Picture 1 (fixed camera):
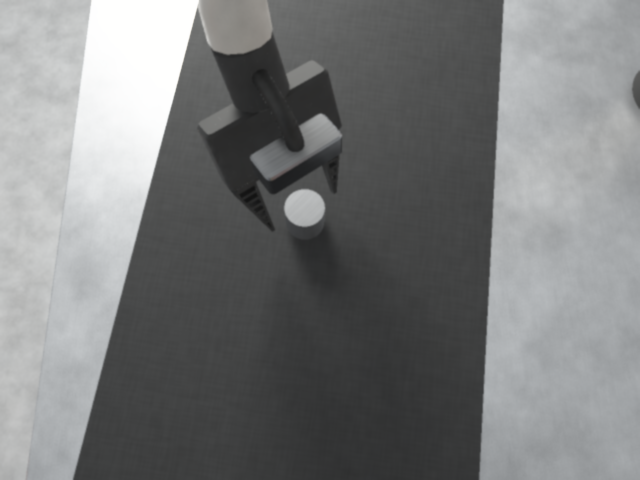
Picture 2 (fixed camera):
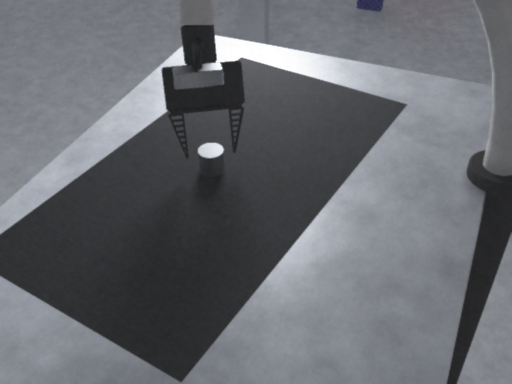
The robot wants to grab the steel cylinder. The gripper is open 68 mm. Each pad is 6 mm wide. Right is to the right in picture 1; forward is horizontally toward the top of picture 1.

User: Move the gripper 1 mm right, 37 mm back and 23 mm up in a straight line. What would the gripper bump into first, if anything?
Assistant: Nothing
